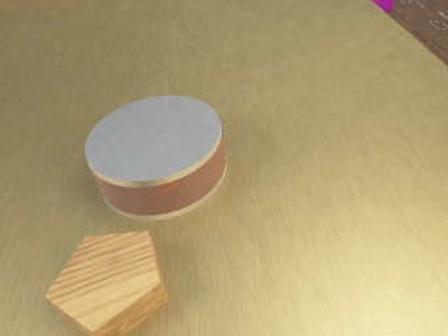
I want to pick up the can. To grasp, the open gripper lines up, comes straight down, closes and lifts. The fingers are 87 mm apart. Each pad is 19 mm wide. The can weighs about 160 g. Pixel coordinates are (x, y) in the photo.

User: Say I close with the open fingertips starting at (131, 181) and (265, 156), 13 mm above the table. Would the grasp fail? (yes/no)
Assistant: yes
